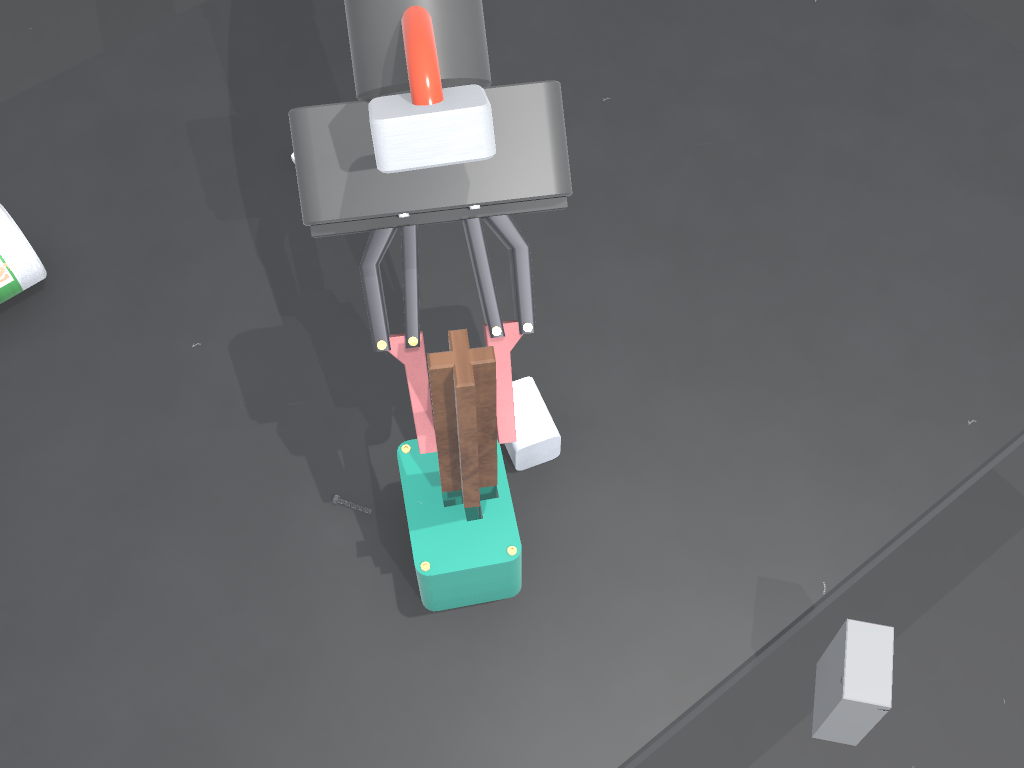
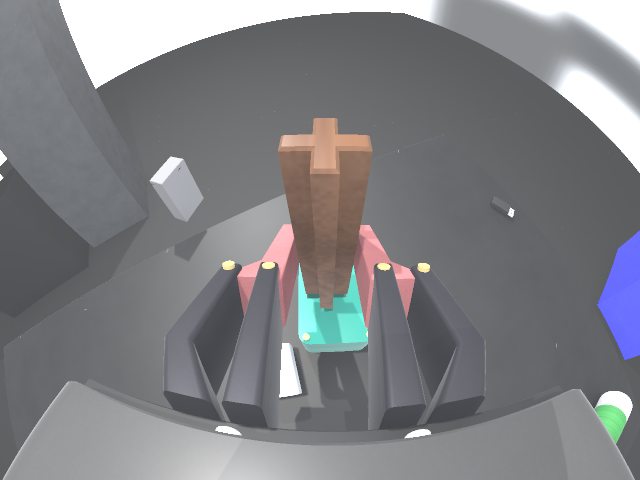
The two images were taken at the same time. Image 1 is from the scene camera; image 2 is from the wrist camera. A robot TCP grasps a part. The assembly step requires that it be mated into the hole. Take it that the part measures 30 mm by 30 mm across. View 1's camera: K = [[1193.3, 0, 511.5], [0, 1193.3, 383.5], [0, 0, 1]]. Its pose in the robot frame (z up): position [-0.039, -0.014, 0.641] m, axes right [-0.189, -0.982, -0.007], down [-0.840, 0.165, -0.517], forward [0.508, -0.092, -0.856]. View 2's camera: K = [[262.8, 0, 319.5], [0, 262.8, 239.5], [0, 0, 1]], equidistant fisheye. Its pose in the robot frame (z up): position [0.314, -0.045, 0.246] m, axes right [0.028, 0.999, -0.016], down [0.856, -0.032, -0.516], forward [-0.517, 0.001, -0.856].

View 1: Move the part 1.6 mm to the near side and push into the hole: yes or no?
No. Twist the part 3 degrees counterclockwise, as seen from its upper end. Then make that move, and push it straight in.

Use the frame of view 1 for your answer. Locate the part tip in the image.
(468, 482)

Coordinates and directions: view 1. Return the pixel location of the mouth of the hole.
(470, 495)

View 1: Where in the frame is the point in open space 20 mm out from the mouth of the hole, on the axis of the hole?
(468, 478)

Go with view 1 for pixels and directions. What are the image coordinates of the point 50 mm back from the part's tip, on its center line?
(466, 439)

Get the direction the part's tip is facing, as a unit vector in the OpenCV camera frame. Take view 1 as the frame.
[0.00, 0.51, 0.86]

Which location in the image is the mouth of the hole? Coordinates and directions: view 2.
(326, 292)

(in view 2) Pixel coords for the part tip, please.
(326, 289)

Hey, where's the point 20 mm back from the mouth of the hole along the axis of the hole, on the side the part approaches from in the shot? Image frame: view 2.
(326, 283)

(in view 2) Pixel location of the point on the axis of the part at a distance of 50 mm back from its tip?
(326, 256)

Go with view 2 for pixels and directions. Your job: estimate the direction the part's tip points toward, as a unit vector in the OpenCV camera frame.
[0.03, 0.53, 0.85]

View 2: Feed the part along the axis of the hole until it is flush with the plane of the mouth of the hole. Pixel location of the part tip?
(326, 294)

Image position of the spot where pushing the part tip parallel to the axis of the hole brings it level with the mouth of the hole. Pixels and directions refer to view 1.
(469, 492)
